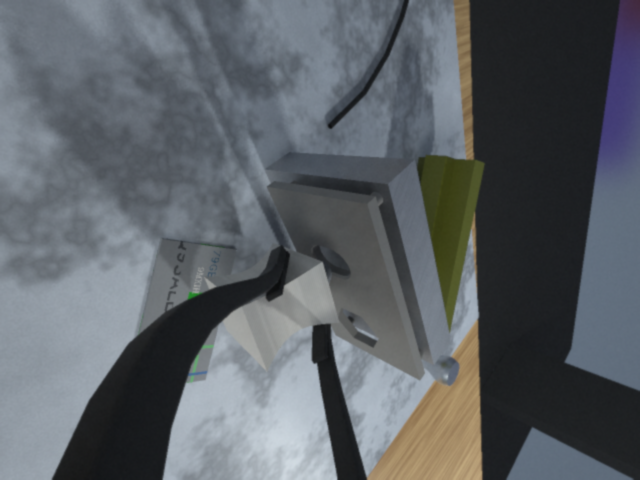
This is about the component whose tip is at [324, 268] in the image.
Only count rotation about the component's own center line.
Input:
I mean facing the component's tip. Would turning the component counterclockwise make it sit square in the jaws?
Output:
No
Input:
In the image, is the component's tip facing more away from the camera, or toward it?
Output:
Away
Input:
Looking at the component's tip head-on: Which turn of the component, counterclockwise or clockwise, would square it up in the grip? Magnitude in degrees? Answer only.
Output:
11° clockwise
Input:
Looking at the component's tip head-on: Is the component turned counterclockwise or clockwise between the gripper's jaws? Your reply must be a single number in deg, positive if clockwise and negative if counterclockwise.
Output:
-11
